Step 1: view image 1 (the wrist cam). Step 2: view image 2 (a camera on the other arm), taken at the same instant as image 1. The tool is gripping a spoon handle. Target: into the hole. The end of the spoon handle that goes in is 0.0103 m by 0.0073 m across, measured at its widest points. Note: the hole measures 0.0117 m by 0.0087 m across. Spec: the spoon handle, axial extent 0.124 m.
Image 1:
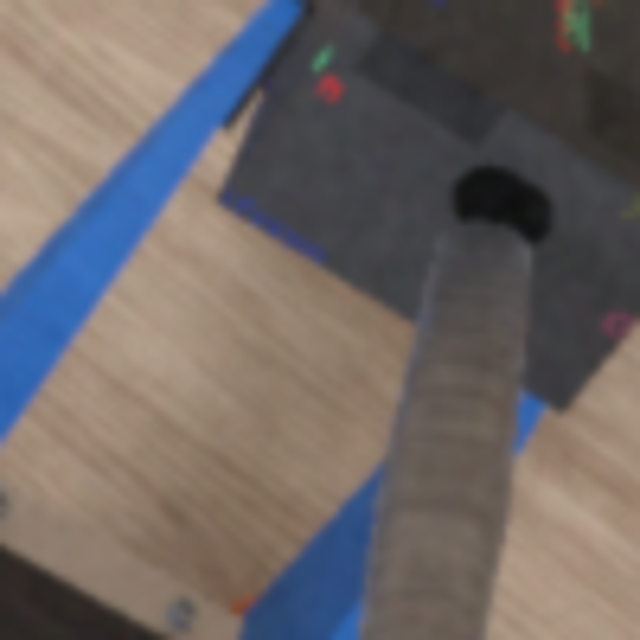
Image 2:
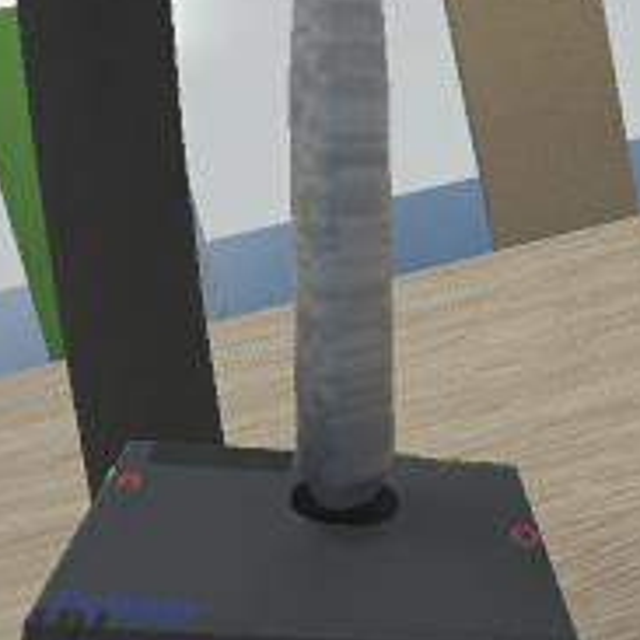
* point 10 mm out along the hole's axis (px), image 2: (353, 411)

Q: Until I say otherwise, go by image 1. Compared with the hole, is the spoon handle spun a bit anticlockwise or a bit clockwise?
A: anticlockwise

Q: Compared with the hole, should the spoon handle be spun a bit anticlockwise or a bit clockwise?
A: clockwise
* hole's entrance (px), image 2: (344, 499)
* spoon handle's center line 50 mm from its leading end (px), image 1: (430, 579)
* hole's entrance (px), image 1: (502, 208)
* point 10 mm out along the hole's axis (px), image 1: (497, 267)

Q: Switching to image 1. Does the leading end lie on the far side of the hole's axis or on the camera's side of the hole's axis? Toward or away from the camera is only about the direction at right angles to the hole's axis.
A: far side

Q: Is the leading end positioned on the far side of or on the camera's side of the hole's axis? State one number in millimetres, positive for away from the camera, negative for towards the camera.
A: 2.7

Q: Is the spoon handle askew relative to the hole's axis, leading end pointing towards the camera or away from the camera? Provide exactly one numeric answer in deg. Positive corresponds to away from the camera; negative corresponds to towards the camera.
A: 9
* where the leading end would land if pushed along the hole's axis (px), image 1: (487, 228)
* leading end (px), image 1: (485, 242)
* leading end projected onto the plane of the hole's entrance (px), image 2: (344, 517)

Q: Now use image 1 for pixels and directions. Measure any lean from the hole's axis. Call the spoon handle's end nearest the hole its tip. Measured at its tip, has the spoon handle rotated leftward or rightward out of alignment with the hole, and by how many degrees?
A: Rightward, 2°
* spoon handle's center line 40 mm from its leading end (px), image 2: (339, 101)
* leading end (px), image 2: (346, 496)
